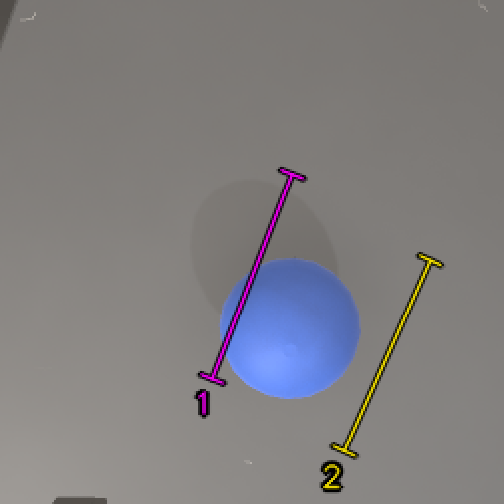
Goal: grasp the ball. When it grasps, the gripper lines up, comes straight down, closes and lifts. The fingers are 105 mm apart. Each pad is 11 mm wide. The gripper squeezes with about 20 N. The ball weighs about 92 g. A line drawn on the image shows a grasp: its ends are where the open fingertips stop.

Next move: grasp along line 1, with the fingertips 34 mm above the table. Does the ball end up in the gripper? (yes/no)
no
